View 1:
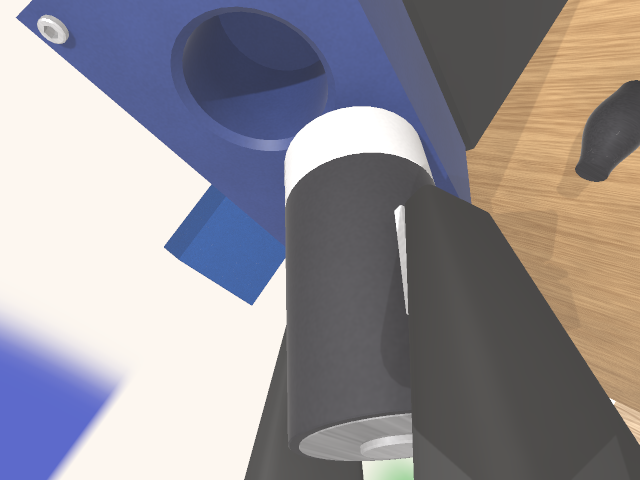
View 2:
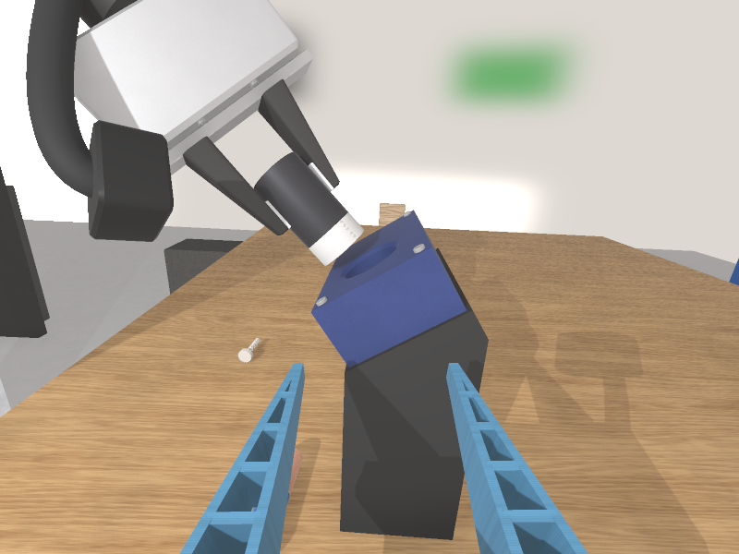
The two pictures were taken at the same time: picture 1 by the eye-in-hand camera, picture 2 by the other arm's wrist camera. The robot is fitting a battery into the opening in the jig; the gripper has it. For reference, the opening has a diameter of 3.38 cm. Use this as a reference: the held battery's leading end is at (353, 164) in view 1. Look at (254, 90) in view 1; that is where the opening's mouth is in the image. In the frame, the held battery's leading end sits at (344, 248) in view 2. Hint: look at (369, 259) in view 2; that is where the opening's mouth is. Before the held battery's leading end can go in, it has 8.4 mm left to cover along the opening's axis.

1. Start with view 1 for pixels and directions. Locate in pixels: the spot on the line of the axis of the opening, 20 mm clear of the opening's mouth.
(234, 153)

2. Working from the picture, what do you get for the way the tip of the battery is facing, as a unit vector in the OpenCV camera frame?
[-0.06, -0.79, 0.61]

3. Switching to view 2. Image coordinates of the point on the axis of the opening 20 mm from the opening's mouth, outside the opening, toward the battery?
(350, 228)

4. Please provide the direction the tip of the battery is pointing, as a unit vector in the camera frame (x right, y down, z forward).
[0.66, 0.72, 0.20]

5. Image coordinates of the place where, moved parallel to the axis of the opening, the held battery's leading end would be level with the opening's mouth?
(351, 259)

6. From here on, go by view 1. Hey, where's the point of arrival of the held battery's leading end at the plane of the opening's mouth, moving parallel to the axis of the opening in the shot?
(355, 140)

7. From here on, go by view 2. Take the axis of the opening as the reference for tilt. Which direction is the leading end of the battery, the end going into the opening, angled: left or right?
right

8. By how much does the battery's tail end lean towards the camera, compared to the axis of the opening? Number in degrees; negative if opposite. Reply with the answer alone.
-3.6

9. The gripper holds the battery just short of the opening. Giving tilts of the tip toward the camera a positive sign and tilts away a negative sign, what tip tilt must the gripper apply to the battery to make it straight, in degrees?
-3.6°

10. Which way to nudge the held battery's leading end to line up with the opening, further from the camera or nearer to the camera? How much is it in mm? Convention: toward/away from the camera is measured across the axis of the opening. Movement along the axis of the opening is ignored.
Nearer, 26 mm

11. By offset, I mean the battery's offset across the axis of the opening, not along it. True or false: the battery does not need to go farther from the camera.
True

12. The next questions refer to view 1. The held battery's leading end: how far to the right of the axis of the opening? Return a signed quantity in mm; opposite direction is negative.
26

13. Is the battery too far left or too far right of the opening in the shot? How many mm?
Right, 26 mm
